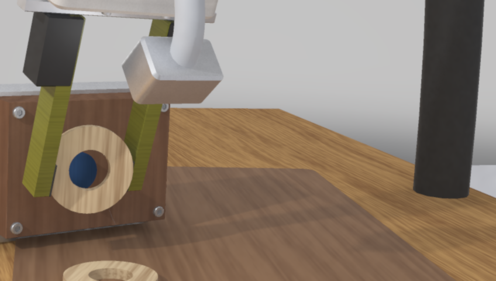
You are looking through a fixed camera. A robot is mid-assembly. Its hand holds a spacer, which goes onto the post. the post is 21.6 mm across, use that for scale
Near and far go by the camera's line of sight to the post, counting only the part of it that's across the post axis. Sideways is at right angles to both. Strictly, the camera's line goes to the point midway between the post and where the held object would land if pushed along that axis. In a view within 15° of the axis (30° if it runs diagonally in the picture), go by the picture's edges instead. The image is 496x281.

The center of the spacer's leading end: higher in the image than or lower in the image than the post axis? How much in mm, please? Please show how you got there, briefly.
Leading end at [87, 168], post at [79, 172]
Gap along the axis ≈ 8.8 mm
Pushed straight on, it lands at [80, 164]
Its miss has a component of 6.9 px up in the image
Scale that way ≈ 1.86 px/mm
Offset = 6.9 / 1.86 = 3.7 mm
Answer: 3.7 mm higher
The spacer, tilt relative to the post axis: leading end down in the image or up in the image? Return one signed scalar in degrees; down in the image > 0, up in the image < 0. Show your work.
Leading end at [87, 168]
10 mm back along its center line: [91, 172]
If it were straight, that would be at [96, 171]
The difference has a component of 2.3 px down in the image
At about 1.91 px/mm, that's 2.3 / 1.91 = 1.2 mm
Its back end leans asin(1.2 / 10) = 7° that way, so its leading end points up in the image
Answer: -7
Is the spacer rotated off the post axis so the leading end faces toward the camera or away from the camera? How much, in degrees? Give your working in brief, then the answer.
Leading end at [87, 168]
10 mm back along its center line: [91, 172]
If it were straight, that would be at [96, 171]
The difference has a component of 4.1 px toward the camera
At about 1.65 px/mm, that's 4.1 / 1.65 = 2.5 mm
Its back end leans asin(2.5 / 10) = 14° that way, so its leading end points away from the camera
Answer: 14° away
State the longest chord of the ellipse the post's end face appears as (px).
40
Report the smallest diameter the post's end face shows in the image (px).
35
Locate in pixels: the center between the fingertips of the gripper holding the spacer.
[83, 187]
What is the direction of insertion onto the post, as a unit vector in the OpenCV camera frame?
[-0.60, -0.18, 0.78]
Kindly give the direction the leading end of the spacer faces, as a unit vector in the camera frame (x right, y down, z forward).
[-0.35, -0.19, 0.92]
